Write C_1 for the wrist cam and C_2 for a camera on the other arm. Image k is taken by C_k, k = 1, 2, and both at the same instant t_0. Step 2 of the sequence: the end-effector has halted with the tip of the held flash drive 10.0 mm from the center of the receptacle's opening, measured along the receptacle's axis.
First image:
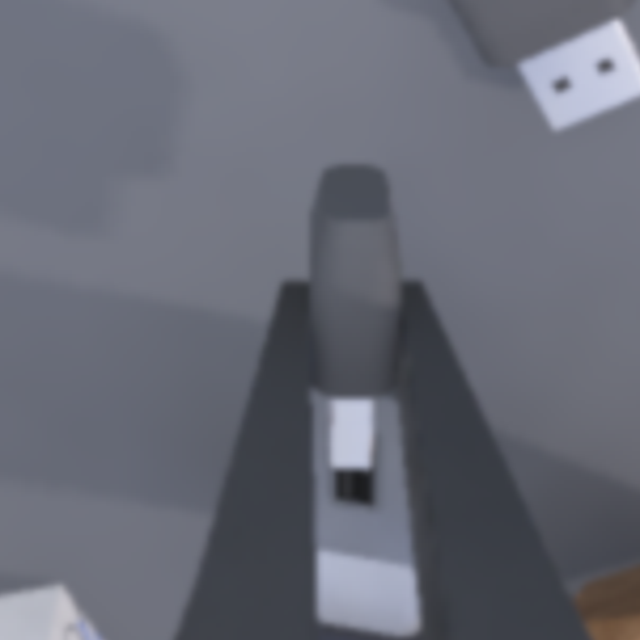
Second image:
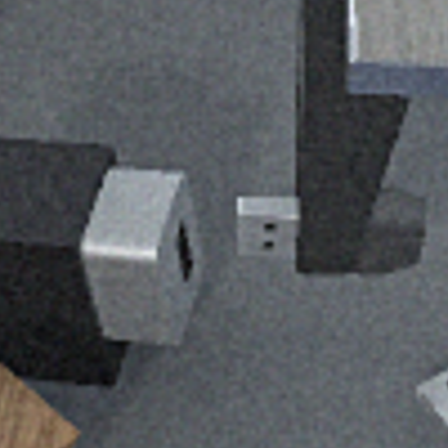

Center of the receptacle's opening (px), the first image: (355,466)
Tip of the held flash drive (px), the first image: (349,438)
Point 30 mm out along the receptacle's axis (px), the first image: (421,298)
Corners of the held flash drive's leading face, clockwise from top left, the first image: (329,409), (365,409), (370,469), (331,469)
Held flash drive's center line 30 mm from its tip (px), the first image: (354,222)
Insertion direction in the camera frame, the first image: [-0.20, 0.72, 0.66]
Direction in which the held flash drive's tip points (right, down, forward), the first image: [0.02, 0.85, 0.53]
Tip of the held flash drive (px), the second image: (237,226)
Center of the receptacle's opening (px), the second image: (184,253)
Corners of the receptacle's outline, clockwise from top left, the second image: (183,219), (192,265), (185,285), (176,240)
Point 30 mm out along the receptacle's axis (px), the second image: (343,268)
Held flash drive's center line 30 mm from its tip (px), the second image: (400,231)
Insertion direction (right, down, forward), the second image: [-0.99, -0.11, 0.02]
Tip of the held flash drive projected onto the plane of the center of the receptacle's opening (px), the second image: (185,221)
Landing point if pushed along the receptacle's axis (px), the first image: (329,490)

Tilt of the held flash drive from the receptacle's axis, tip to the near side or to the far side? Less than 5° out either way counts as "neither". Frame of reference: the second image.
Near side

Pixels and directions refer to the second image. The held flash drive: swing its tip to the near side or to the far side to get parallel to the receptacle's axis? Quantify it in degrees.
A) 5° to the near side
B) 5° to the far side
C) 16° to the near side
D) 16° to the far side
D

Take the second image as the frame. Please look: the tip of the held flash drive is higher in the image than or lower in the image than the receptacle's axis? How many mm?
Higher, 5.8 mm

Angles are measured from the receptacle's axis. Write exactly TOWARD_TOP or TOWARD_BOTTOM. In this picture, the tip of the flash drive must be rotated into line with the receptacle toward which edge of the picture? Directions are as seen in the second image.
TOWARD_TOP

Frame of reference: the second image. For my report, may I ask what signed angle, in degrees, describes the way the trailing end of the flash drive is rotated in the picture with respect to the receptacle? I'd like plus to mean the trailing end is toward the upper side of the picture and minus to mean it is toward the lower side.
+4°

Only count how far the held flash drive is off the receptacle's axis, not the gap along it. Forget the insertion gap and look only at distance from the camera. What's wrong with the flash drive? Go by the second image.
Too close to the camera.

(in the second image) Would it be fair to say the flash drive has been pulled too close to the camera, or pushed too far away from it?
pulled
